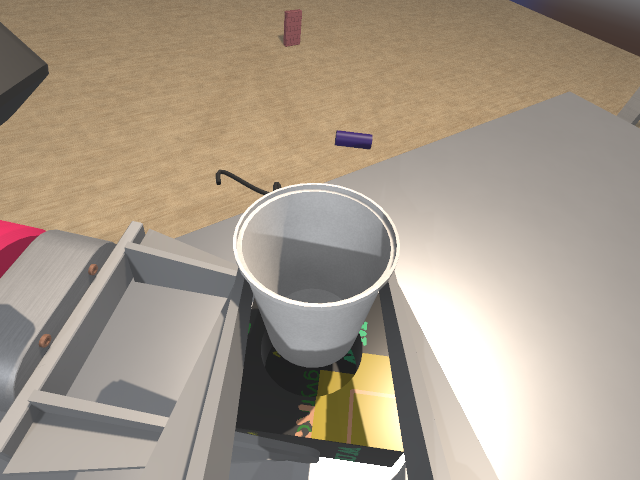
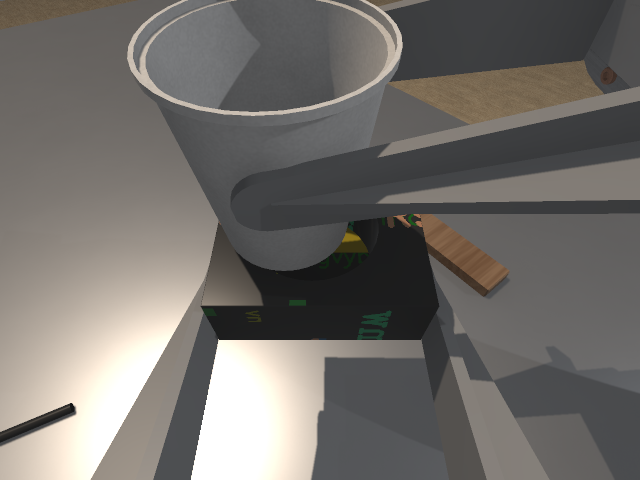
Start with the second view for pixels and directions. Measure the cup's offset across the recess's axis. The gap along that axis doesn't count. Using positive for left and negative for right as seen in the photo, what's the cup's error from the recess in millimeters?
+8.0 mm
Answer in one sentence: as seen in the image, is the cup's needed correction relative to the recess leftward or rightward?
Its needed correction is rightward.
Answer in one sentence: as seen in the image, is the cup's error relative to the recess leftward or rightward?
Its error is leftward.
